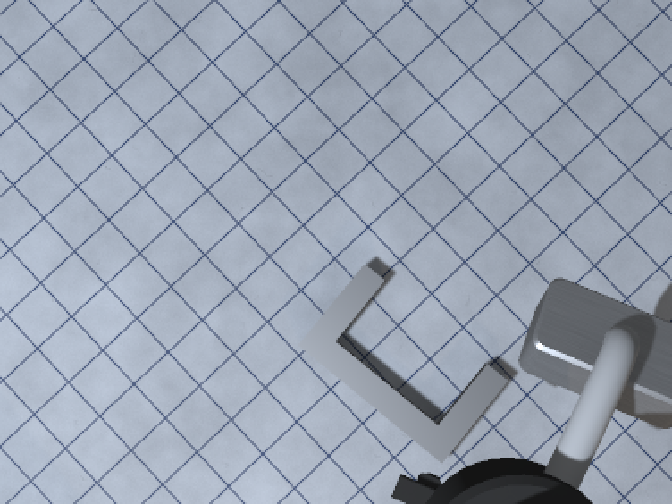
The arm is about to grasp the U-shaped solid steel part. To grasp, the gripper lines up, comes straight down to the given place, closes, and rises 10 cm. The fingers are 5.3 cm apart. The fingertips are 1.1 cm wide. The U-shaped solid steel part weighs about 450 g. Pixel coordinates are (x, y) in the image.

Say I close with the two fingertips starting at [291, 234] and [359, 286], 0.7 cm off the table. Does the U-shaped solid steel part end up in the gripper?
No
